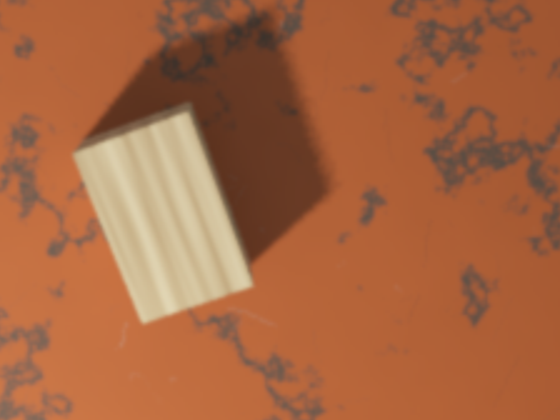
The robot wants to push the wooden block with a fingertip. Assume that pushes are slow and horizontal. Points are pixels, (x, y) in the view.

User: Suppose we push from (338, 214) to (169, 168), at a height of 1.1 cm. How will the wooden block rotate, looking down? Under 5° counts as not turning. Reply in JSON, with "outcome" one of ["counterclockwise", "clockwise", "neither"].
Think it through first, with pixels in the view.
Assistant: In the view, it goes mostly left.
The center of mass is at (166, 212).
The push's line passes above the center of mass.
Pushing left, above the center of mass, turns it counterclockwise.
Answer: {"outcome": "counterclockwise"}
